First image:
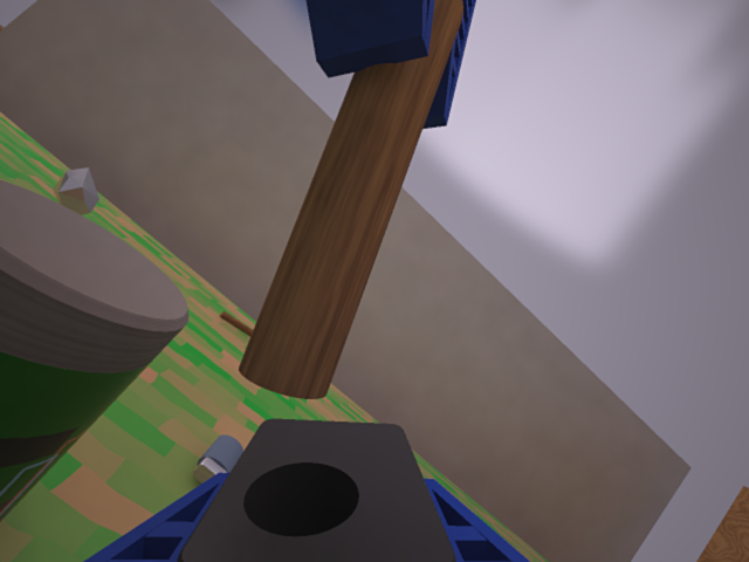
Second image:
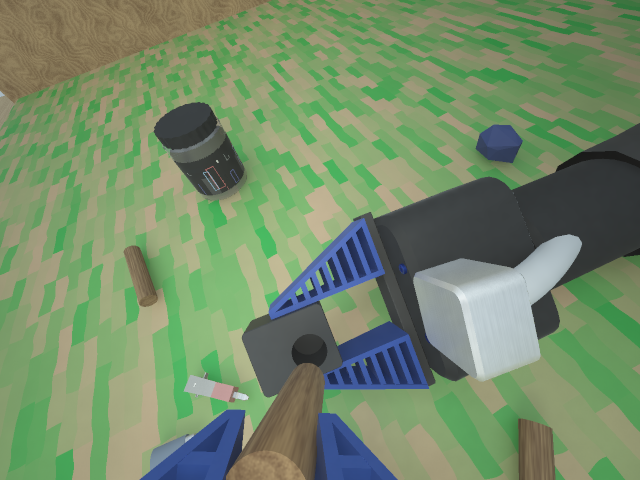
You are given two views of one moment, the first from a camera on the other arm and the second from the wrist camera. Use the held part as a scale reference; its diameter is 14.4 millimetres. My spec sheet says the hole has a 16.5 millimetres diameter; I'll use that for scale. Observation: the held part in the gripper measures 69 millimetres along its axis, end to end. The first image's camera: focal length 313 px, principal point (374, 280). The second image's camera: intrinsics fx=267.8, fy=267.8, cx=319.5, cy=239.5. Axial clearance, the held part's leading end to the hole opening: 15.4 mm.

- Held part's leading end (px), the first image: (284, 379)
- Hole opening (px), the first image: (303, 493)
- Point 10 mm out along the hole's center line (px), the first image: (309, 424)
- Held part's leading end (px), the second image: (307, 382)
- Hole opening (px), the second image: (309, 351)
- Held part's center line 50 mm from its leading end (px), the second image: (285, 443)
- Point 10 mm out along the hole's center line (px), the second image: (310, 361)
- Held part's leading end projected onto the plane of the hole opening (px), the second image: (305, 364)
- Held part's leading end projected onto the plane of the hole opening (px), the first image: (275, 477)

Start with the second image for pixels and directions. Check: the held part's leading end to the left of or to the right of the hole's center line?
Left

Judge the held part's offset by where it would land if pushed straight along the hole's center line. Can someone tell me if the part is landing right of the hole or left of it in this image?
It's landing left of it.

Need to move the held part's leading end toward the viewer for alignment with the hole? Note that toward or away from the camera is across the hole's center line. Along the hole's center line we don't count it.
Yes

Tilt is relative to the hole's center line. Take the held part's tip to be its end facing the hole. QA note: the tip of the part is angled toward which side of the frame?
Right

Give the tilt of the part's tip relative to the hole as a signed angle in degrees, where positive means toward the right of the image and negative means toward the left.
+6°

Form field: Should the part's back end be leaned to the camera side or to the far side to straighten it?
The back end should be leaned 14° to the far side.

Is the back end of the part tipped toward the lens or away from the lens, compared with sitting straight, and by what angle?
Toward the lens, 14°
